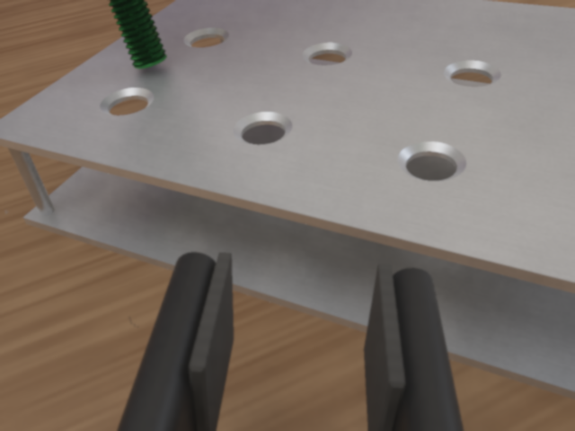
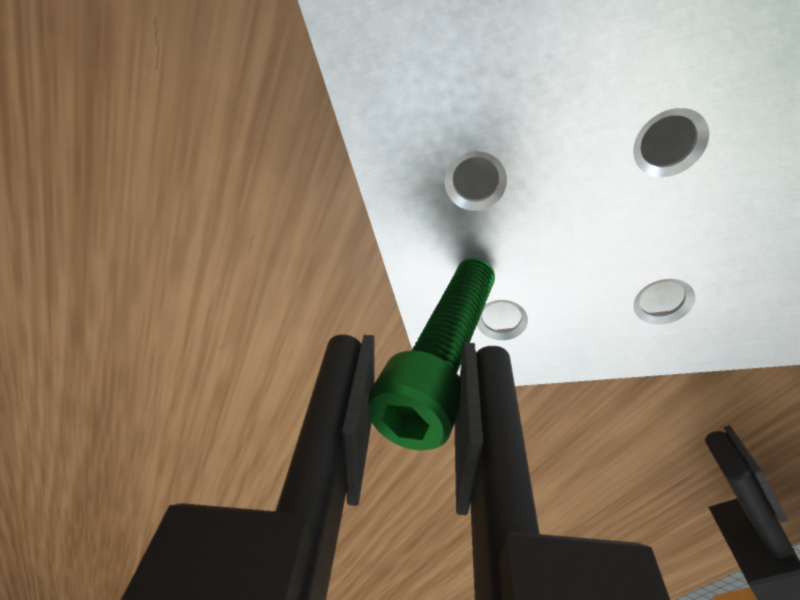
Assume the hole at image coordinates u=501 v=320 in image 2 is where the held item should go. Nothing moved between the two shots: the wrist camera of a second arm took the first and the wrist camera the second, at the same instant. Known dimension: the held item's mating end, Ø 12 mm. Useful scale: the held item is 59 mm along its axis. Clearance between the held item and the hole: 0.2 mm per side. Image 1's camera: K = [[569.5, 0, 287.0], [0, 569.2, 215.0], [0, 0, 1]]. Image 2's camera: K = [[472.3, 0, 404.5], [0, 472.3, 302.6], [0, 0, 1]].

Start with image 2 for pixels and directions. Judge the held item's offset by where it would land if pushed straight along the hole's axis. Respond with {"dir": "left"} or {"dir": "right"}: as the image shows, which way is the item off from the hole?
{"dir": "left"}
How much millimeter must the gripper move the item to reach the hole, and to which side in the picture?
8 mm to the right
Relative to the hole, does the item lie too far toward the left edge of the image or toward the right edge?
It lies too far toward the left edge.
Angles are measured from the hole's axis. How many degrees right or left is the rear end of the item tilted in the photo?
12° left.
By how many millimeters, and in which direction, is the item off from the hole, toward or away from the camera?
19 mm toward the camera
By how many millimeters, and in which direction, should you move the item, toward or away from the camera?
19 mm away from the camera
